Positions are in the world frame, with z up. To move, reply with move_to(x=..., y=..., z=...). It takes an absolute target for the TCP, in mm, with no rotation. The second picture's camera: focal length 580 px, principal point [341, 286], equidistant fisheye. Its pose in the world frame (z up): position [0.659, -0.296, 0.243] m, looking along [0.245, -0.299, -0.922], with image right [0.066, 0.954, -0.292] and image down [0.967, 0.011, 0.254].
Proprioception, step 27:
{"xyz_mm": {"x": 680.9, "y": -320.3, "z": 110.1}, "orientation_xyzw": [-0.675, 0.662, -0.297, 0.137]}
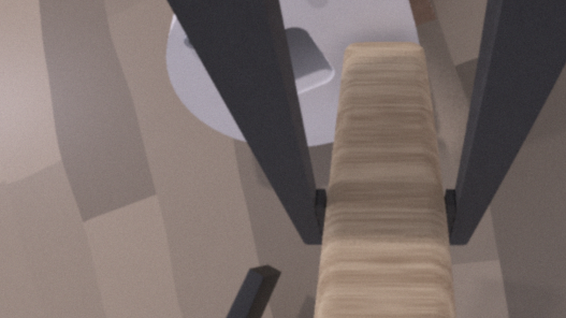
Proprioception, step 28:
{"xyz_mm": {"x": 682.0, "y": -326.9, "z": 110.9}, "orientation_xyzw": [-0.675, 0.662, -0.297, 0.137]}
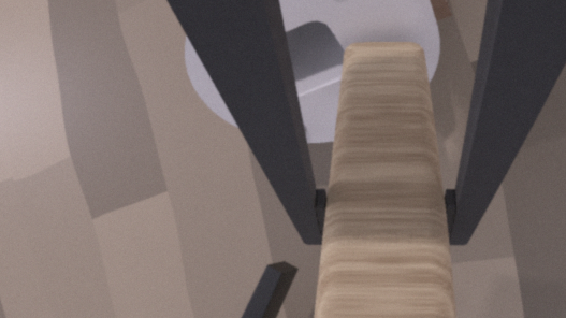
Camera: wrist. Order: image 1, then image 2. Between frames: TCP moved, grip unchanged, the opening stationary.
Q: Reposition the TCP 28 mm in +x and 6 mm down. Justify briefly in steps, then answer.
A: Now at {"x": 682.0, "y": -326.9, "z": 110.9}
Move by {"x": 28.0, "y": 0.0, "z": -6.0}
x: 682.0 + 28.0 = 710.0
y: -326.9 + 0.0 = -326.9
z: 110.9 - 6.0 = 104.9
Answer: move_to(x=710.0, y=-326.9, z=104.9)
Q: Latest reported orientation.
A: [-0.675, 0.662, -0.297, 0.137]
